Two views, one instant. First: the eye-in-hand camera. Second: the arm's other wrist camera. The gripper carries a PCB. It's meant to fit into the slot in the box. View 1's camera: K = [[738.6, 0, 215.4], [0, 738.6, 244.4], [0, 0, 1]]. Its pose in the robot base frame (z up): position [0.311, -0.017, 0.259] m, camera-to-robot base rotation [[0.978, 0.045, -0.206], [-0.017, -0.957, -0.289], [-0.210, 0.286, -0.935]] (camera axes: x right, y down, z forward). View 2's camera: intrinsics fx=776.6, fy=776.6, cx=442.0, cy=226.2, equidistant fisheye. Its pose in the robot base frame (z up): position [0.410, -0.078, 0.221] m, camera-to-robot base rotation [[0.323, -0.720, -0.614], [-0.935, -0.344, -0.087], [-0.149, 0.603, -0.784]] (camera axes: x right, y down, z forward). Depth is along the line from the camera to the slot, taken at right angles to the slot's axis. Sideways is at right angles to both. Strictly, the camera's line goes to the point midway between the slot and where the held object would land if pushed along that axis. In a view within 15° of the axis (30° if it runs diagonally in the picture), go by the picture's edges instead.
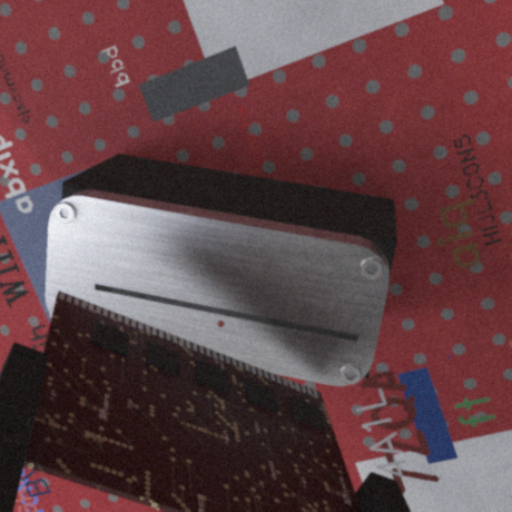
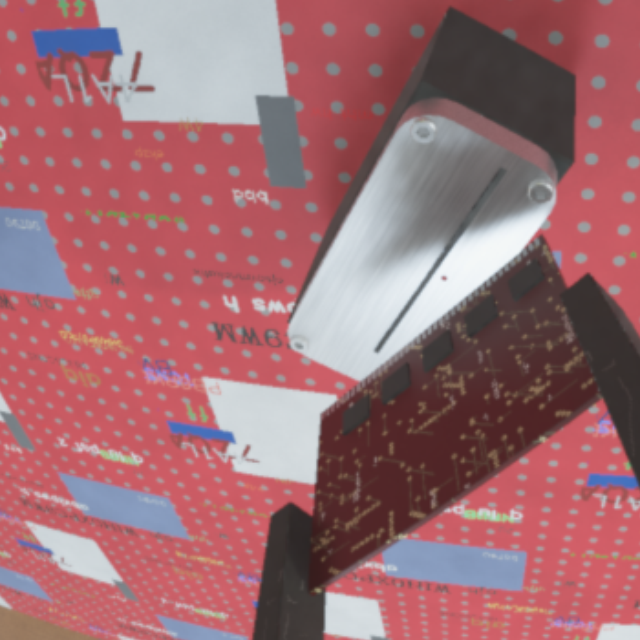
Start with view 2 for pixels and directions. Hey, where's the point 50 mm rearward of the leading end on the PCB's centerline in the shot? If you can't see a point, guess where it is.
(441, 458)

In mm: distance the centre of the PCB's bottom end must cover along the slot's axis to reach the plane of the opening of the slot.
18.2 mm

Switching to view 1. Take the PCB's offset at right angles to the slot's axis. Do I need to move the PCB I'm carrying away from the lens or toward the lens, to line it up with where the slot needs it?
I need to move it toward the lens.

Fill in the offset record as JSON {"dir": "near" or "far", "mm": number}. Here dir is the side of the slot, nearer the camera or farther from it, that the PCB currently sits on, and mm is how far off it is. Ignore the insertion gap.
{"dir": "far", "mm": 4.4}

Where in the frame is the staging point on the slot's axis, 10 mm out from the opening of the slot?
(215, 325)

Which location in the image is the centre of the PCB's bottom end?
(194, 345)

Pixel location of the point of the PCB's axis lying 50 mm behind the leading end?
(207, 473)

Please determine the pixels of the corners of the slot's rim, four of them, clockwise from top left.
(99, 284), (354, 334), (353, 340), (98, 290)

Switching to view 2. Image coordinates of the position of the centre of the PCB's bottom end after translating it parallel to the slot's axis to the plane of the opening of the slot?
(437, 285)

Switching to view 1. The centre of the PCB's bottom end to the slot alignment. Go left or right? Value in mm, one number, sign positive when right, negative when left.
2.2

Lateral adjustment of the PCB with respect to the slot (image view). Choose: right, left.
Right

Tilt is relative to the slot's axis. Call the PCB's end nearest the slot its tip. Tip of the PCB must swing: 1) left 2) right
2

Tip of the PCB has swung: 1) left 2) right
1

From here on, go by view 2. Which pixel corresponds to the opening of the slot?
(432, 271)

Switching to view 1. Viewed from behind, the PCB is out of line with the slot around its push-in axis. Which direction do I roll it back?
Counterclockwise

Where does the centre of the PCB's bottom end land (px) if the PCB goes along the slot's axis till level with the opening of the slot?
(209, 320)

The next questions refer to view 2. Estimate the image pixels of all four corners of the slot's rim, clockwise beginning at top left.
(497, 171), (504, 174), (380, 351), (374, 348)

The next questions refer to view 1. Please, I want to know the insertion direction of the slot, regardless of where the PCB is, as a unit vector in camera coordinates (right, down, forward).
[0.21, -0.29, 0.94]

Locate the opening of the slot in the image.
(222, 311)

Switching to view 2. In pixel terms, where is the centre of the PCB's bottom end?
(426, 330)

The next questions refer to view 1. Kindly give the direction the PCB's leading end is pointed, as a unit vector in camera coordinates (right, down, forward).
[-0.08, -0.42, 0.91]
